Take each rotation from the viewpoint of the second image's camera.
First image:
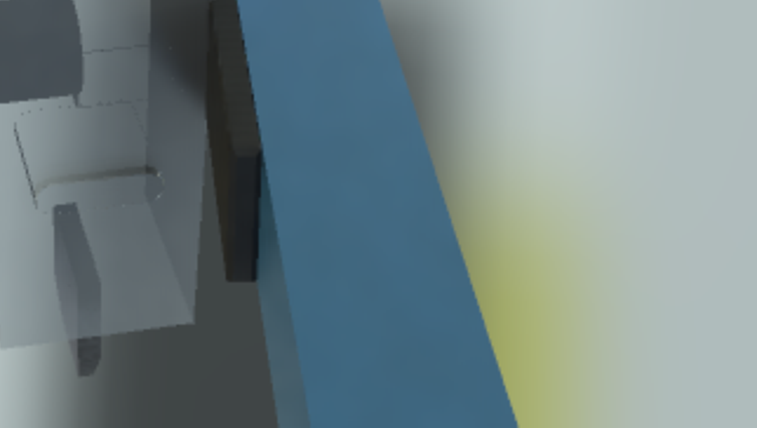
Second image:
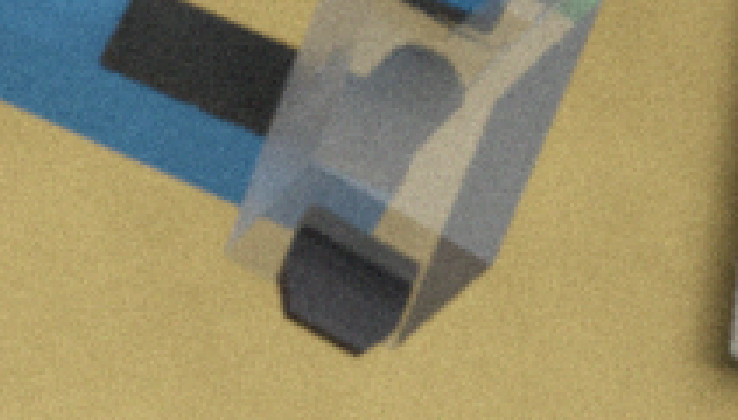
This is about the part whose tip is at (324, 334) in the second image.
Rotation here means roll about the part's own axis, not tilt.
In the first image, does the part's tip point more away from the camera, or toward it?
away
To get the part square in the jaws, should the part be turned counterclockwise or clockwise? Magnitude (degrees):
counterclockwise, 11°
